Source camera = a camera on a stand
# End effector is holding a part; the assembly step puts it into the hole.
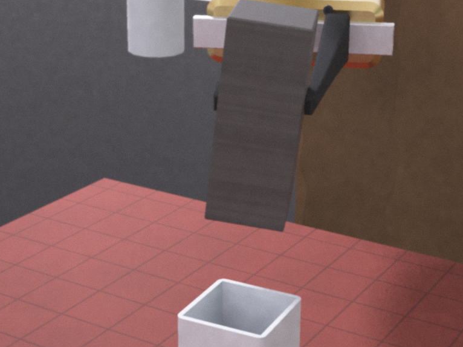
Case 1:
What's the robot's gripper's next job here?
Swing the part's tail end 6° left and 3° away from the camera, pivoting on its bottom. Twist it 19° clockwise, as seen from its tail end. Shift the part 3.1 mm left and 17.1 mm toward the camera. Then push it straight in.

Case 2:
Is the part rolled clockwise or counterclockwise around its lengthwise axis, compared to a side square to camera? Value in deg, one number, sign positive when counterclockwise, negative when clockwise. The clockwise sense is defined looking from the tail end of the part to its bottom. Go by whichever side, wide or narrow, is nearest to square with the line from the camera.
-5

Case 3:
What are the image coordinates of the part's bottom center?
(249, 209)

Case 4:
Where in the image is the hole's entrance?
(240, 306)

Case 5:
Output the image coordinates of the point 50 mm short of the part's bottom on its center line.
(264, 91)

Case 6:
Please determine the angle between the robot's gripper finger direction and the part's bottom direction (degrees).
92°

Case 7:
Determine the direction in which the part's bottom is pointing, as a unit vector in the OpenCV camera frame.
[-0.12, 0.91, 0.39]

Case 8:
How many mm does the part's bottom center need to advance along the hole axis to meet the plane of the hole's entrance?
34.2 mm

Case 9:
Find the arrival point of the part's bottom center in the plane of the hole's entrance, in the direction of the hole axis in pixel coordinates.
(248, 286)

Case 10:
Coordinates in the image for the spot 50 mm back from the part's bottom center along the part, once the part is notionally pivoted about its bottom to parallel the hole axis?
(250, 88)

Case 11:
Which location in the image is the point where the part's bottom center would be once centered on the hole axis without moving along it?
(241, 226)
